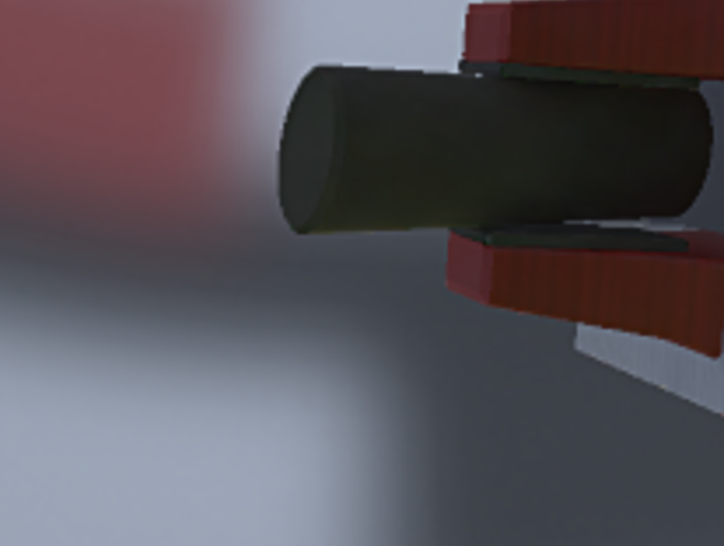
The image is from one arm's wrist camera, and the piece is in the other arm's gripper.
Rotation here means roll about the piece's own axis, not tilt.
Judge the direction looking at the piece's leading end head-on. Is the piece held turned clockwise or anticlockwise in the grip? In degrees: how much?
clockwise, 8 degrees
